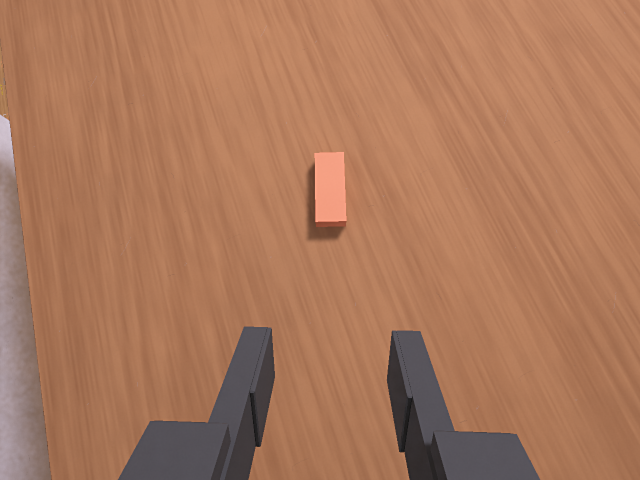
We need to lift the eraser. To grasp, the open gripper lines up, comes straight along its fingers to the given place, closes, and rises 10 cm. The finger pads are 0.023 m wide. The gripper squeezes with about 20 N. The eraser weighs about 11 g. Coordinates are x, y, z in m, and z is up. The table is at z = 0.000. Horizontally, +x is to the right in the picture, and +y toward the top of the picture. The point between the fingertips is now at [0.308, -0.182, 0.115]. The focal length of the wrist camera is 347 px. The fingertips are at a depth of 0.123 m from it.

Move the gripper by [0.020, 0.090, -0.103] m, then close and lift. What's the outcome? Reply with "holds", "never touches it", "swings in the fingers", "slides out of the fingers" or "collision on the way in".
collision on the way in
